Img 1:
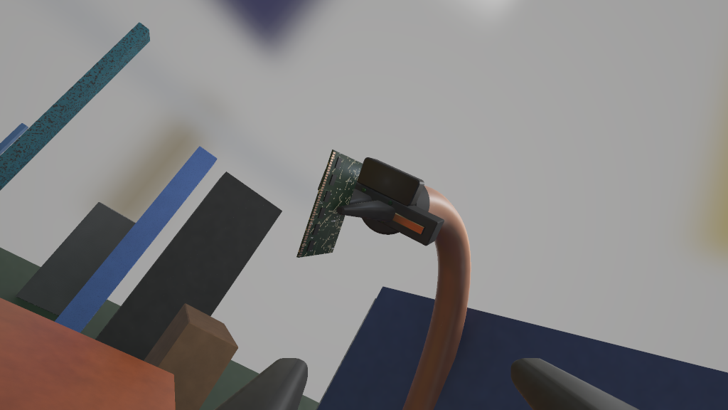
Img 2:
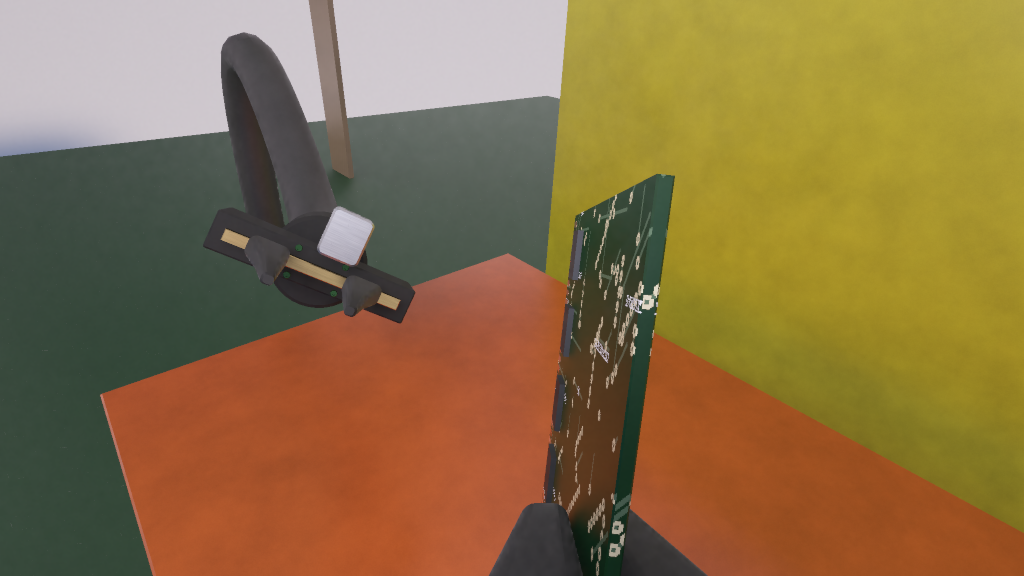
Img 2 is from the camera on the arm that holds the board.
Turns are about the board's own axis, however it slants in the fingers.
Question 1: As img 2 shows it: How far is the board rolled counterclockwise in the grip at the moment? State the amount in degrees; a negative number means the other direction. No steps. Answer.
-6
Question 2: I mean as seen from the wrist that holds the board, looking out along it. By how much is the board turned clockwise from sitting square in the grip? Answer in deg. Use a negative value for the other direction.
6
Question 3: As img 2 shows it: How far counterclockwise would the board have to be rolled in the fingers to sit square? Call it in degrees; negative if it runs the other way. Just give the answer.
6
